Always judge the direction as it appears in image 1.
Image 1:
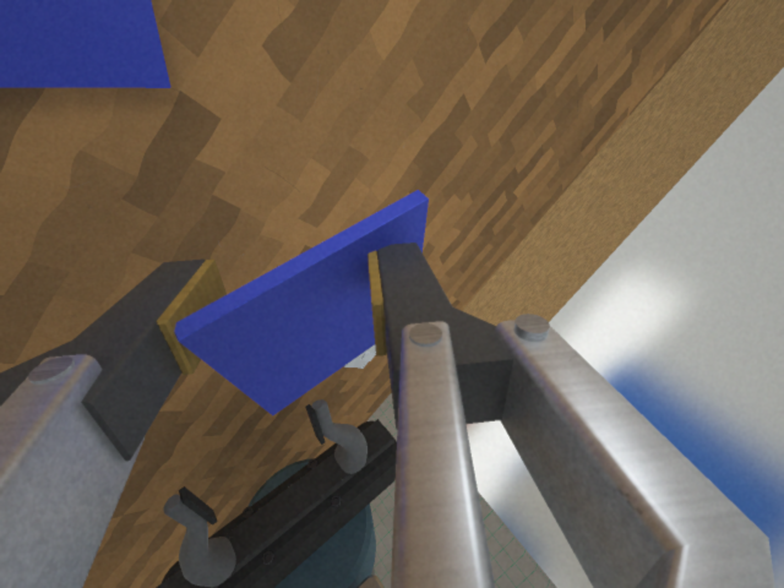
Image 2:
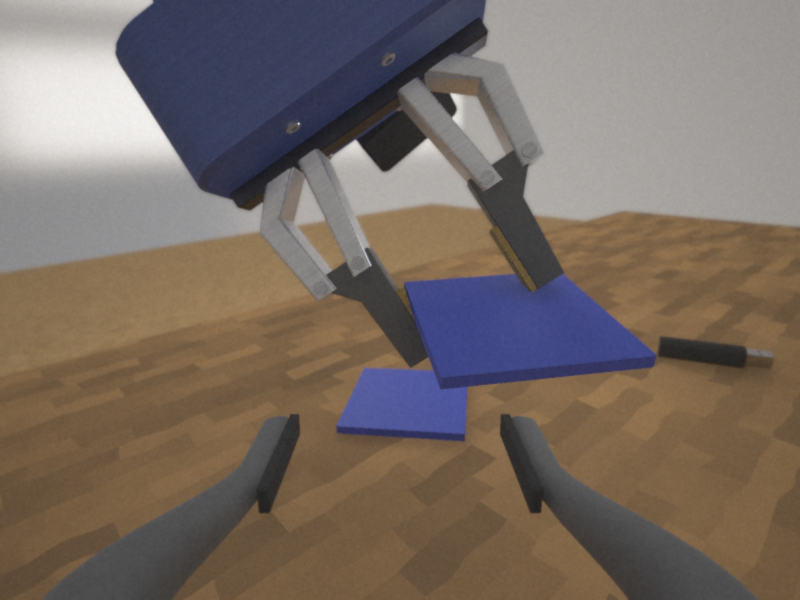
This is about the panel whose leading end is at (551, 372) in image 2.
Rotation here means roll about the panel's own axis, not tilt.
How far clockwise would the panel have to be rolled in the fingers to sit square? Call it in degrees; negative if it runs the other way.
+32

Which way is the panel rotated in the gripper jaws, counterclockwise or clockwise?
Counterclockwise

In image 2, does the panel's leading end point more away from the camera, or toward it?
Toward
